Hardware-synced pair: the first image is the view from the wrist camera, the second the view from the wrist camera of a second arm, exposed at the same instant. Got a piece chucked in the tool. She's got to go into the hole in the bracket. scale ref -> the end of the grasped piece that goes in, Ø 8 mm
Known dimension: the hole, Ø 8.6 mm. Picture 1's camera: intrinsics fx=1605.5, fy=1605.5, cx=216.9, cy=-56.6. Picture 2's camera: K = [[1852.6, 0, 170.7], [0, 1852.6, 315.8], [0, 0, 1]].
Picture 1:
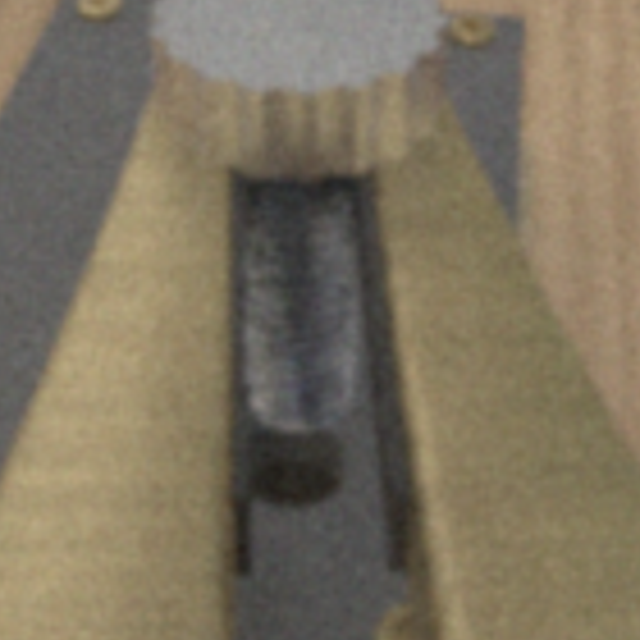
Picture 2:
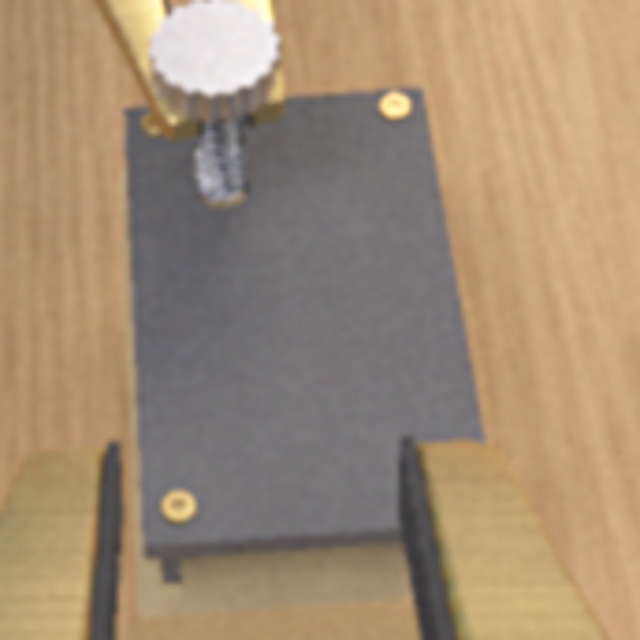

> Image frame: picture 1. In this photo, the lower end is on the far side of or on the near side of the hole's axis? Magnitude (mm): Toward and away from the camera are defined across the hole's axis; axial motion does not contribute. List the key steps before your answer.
Picture 1: lower end at (299, 396), hole at (290, 463)
Picture 2: lower end at (220, 184), hole at (222, 187)
Let g be the gap along the axis, d the offset away from picture 1's camera, and s the offset to the right in picture 1
s ≈ 0.8 mm
In picture 1 it looks 4.7 mm out along the axis: 0.69 g + 0.73 d = 4.7
In picture 2 it looks 0.5 mm out along the axis: 0.65 g - 0.74 d - 0.15 s = 0.5
Solving: g = 4.0 mm, d = 2.7 mm
Final answer: 2.7 mm to the far side
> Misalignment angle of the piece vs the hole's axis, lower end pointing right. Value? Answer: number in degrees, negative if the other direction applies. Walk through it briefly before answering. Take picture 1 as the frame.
Lower end at (299, 396)
30 mm back along its center line: (298, 48)
If it were straight, that would be at (293, 55)
The difference has a component of 4.7 px right
At about 15.29 px/mm, that's 4.7 / 15.29 = 0.3 mm
Its upper end leans asin(0.3 / 30) = 1° that way, so its lower end points left
Final answer: -1
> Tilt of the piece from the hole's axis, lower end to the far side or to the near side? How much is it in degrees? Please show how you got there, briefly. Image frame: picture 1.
Lower end at (299, 396)
30 mm back along its center line: (298, 48)
If it were straight, that would be at (293, 55)
The difference has a component of 6.8 px to the far side
At about 8.23 px/mm, that's 6.8 / 8.23 = 0.8 mm
Its upper end leans asin(0.8 / 30) = 2° that way, so its lower end points to the near side
Final answer: 2° to the near side
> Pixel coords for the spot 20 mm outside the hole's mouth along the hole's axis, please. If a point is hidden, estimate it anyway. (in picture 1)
(285, 250)
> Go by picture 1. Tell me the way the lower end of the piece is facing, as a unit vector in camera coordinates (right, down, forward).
[0.03, 0.89, 0.45]
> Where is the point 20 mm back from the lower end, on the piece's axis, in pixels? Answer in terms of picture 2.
(216, 102)
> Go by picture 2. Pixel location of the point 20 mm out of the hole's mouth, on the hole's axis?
(218, 104)
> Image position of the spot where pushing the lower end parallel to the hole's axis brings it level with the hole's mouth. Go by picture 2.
(221, 200)
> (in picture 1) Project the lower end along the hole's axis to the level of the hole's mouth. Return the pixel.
(300, 436)
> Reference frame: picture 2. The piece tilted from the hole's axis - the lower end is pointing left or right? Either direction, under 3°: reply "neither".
neither
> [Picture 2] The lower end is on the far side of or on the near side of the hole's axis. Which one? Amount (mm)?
2.8 mm to the near side
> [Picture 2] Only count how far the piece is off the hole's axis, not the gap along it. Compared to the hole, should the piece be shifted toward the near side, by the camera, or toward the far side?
Toward the far side, 2.8 mm.
